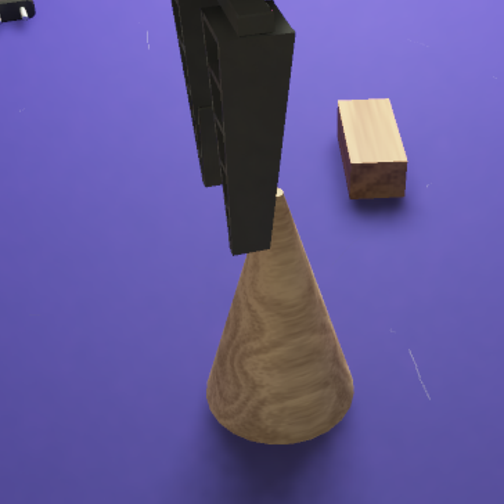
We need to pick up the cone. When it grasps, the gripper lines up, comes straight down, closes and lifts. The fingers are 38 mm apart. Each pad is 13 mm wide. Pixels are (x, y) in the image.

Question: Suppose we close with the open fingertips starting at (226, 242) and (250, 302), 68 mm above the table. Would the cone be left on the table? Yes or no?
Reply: Yes
